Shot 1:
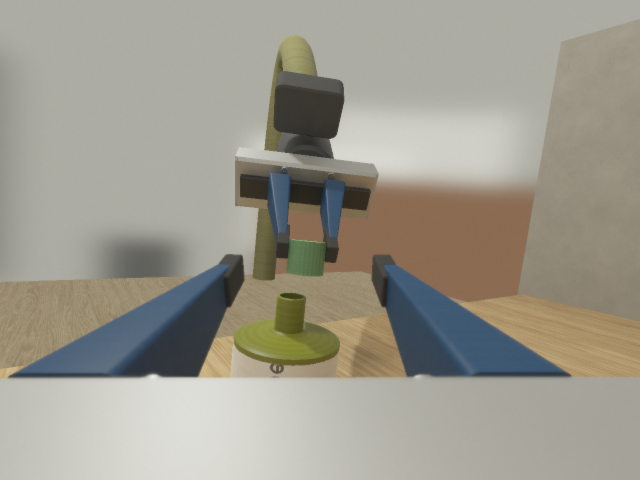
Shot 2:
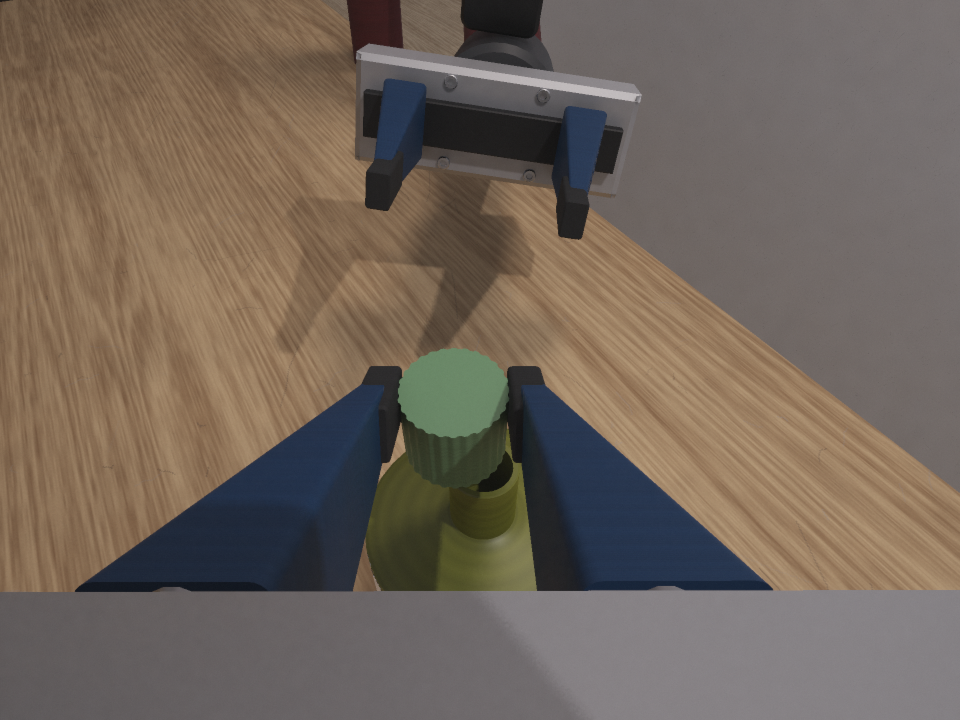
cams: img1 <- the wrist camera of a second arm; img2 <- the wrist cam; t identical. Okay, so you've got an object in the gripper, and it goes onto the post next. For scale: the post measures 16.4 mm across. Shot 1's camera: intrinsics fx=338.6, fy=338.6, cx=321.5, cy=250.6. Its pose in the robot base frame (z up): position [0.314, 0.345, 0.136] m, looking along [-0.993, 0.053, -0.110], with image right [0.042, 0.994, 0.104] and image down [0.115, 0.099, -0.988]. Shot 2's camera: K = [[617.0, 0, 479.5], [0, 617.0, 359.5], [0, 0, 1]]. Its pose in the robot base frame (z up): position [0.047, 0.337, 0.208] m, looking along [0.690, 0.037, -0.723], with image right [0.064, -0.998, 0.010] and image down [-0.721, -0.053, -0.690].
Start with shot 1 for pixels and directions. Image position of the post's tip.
(291,296)
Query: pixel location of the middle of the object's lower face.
(304,273)
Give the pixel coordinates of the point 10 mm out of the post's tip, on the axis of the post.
(293,278)
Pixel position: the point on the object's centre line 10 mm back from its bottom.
(306,256)
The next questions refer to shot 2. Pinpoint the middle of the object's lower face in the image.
(455,443)
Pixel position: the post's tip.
(483,466)
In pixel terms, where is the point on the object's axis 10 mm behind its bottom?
(454,416)
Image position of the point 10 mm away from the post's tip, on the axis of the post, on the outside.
(484,440)
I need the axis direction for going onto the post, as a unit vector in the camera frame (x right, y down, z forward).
[-0.01, 0.69, 0.72]
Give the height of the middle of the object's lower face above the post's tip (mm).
13
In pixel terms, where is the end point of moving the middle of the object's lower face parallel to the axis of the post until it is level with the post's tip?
(456,477)
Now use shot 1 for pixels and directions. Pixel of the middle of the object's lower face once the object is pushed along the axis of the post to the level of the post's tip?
(302,295)
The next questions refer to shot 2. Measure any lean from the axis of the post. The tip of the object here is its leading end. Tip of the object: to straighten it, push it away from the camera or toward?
Toward
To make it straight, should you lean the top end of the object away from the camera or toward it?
away
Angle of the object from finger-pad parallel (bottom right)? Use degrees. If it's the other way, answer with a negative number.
0
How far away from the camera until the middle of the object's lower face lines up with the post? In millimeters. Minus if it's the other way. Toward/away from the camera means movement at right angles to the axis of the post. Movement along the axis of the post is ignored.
3
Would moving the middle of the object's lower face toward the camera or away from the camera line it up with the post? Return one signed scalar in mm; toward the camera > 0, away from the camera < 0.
-3
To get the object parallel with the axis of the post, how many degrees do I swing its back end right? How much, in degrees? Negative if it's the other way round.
0
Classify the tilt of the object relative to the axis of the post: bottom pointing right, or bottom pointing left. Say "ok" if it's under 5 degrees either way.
ok
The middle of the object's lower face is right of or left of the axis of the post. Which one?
Left
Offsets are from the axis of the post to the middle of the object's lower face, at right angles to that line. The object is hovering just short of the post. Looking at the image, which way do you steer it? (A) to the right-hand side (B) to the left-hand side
A
